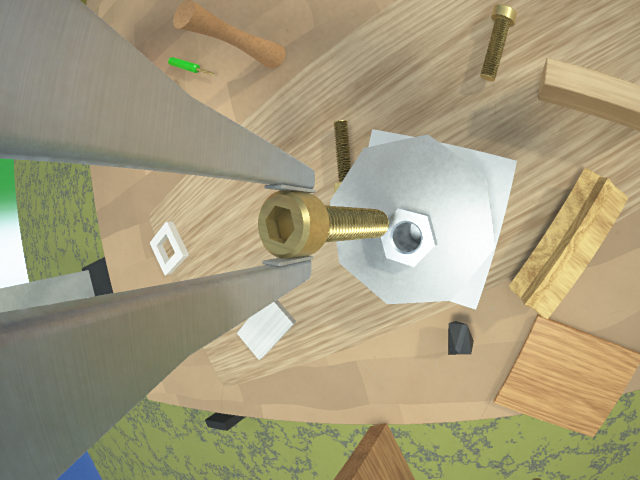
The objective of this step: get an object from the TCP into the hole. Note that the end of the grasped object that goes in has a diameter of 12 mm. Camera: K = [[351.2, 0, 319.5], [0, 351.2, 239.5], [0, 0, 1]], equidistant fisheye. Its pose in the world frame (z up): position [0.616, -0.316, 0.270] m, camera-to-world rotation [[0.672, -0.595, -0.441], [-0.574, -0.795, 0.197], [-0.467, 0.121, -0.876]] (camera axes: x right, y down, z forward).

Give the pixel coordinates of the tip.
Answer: [376, 223]

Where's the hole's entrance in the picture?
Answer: [406, 237]

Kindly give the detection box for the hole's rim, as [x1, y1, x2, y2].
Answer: [392, 222, 420, 252]

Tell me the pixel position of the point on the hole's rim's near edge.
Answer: [419, 233]

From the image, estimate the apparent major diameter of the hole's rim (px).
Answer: 30 px

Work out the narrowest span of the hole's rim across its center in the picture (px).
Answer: 28 px

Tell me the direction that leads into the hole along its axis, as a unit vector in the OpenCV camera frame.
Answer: [0.47, -0.12, 0.88]

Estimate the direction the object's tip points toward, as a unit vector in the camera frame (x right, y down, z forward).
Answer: [0.56, -0.04, 0.83]

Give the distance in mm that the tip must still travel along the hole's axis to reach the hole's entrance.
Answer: 11.5 mm

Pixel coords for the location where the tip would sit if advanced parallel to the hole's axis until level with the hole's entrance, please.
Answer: [384, 221]

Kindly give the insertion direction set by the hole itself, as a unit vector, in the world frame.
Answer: [0.00, 0.00, -1.00]

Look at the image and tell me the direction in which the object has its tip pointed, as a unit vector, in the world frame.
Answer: [0.04, -0.12, -0.99]

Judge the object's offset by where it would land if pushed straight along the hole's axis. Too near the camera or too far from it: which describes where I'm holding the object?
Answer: Too far from it.

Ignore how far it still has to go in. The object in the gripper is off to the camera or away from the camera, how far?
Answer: Away from the camera, 6.9 mm.

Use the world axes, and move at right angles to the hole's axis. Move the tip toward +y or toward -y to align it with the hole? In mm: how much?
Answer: -y, 11.6 mm

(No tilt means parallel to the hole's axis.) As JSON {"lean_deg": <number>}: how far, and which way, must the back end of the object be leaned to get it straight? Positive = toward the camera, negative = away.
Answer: {"lean_deg": 4}

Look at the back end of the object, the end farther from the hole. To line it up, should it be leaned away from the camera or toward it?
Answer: Toward it

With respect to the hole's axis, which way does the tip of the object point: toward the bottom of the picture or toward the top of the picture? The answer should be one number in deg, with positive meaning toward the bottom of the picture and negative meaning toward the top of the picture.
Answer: +6

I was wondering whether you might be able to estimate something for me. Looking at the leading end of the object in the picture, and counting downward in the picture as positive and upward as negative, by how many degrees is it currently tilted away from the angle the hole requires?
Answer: +6°

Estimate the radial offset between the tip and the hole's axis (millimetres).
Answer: 12.1 mm
